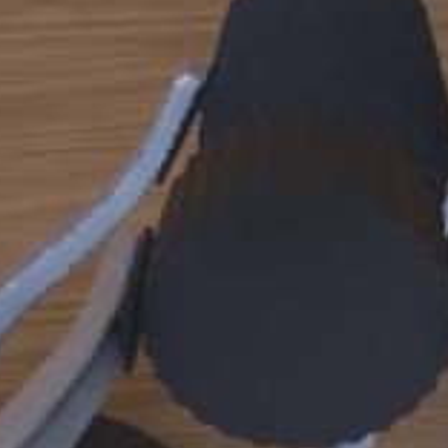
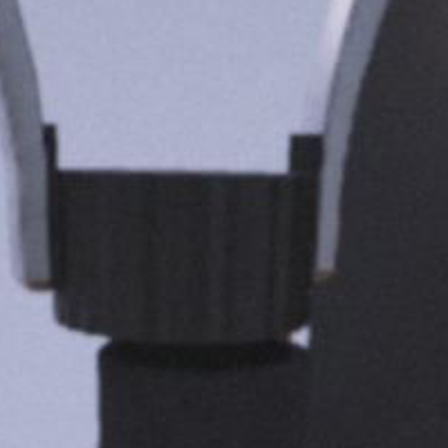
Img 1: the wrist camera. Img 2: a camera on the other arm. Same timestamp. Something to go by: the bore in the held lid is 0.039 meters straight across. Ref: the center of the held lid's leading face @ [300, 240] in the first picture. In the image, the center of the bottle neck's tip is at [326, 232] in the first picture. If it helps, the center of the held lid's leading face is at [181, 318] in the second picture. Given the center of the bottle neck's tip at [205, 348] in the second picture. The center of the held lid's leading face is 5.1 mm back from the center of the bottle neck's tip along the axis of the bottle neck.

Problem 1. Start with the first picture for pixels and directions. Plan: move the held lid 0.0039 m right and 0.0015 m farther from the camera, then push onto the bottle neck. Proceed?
Yes. It's already straight, so go ahead.
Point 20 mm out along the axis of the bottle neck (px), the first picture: [326, 303]
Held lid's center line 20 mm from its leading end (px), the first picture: [297, 314]
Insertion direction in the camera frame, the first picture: [0.04, -0.50, 0.86]
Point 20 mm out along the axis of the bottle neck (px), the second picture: [208, 226]
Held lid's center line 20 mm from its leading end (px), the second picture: [183, 193]
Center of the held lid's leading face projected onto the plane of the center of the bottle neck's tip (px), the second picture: [181, 348]
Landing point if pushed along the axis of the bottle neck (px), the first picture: [301, 224]
